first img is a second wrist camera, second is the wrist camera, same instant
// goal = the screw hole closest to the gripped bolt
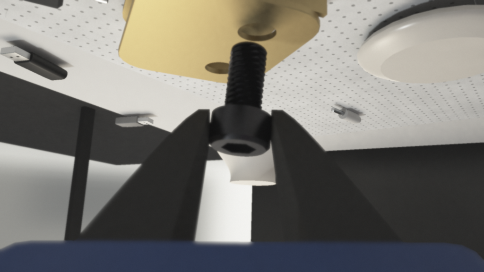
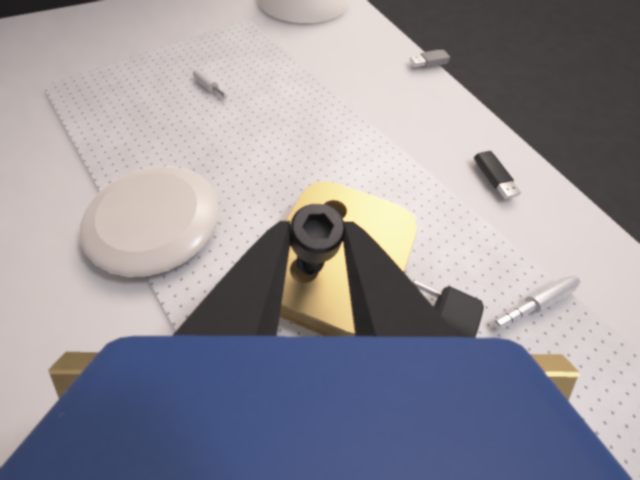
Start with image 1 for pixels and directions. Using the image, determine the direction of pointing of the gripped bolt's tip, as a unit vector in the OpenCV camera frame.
[0.10, -0.93, 0.34]
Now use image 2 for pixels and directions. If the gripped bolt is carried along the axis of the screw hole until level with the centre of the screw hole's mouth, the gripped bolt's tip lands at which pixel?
(310, 269)
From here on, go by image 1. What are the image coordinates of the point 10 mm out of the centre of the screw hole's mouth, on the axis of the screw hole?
(256, 53)
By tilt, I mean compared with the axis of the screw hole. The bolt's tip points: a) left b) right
b
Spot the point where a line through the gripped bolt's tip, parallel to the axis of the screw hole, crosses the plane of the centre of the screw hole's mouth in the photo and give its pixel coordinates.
(249, 32)
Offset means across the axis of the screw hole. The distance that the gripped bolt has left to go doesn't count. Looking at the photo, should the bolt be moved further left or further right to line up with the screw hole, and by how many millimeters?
Further right, 3 mm
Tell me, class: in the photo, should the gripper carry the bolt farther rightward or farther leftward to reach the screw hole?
It should carry it farther rightward.
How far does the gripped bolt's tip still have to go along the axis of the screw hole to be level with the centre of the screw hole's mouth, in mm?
9 mm
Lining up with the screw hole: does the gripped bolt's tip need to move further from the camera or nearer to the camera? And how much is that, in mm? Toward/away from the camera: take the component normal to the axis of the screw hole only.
0 mm
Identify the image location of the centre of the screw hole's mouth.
(257, 32)
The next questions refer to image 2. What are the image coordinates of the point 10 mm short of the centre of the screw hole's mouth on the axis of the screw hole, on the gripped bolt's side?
(304, 261)
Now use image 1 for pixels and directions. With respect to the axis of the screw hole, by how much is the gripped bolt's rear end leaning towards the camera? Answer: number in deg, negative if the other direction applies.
7
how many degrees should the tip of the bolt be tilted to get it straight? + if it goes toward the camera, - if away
+7°
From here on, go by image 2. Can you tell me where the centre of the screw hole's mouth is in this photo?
(304, 269)
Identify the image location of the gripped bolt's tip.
(310, 262)
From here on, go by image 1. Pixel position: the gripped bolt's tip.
(249, 50)
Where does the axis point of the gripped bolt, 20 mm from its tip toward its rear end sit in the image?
(244, 92)
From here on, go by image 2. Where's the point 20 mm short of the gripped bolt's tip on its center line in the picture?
(313, 248)
